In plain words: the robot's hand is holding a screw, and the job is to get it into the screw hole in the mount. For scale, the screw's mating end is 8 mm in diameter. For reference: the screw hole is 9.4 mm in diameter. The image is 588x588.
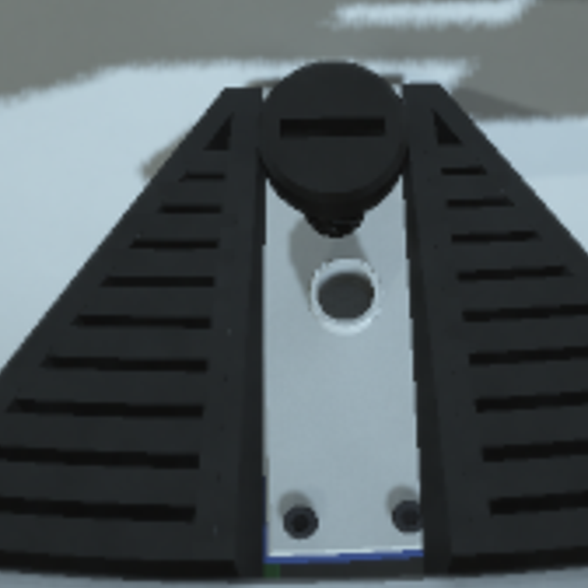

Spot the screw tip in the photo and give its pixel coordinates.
[334, 208]
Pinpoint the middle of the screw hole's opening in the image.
[345, 292]
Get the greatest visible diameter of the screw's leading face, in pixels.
61 px
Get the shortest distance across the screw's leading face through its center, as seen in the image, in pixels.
58 px
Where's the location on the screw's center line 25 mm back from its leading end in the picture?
[333, 140]
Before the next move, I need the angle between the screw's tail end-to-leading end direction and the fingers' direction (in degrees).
70°
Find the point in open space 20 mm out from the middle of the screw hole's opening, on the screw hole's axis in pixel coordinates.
[346, 265]
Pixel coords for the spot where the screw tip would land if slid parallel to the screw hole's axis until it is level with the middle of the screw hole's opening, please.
[335, 277]
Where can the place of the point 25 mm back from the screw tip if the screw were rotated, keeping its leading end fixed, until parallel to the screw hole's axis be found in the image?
[334, 141]
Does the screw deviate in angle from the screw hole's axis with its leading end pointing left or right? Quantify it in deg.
0°
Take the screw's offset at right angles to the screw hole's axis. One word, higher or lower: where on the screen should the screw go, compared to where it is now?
lower
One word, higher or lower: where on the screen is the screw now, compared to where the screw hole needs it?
higher
